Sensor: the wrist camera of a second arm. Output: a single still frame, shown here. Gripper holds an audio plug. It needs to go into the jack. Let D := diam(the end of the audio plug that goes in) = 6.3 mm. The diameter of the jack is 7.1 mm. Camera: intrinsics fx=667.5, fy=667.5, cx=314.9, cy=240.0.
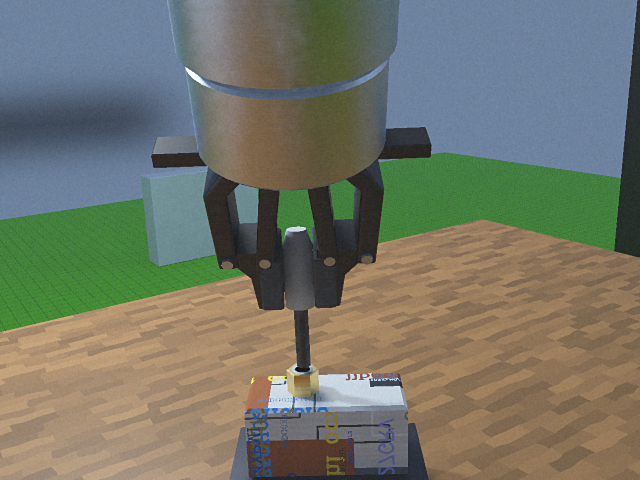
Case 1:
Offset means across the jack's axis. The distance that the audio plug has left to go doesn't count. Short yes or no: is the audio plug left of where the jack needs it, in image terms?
No

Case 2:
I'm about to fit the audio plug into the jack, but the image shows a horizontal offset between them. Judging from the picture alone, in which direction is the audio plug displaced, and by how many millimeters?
Right, 0.8 mm.
